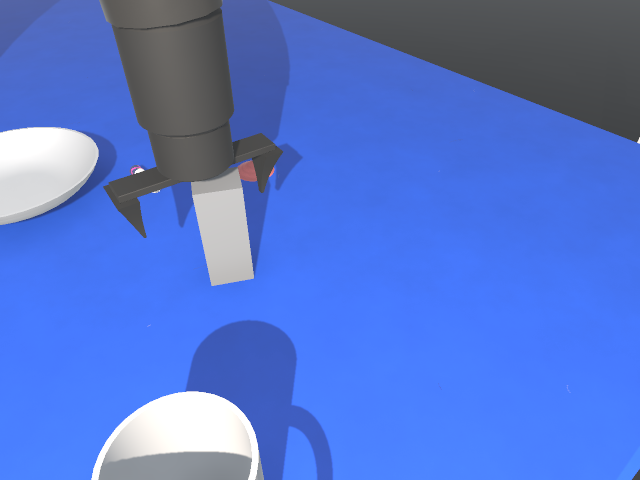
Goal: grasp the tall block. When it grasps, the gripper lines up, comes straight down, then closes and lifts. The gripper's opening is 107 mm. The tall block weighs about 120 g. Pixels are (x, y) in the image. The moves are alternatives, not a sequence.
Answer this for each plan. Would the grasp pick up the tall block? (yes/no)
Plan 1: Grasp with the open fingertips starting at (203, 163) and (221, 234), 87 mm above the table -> yes
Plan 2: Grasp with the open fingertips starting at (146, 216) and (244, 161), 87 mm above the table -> no
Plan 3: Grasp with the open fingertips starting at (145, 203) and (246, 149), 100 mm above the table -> no
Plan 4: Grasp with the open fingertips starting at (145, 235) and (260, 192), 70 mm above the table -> yes
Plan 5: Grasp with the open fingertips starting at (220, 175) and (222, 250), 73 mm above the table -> yes
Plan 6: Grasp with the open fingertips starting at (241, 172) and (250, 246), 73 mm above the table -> yes
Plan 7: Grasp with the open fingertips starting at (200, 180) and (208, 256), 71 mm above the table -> yes
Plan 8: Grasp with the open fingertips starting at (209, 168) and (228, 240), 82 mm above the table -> yes
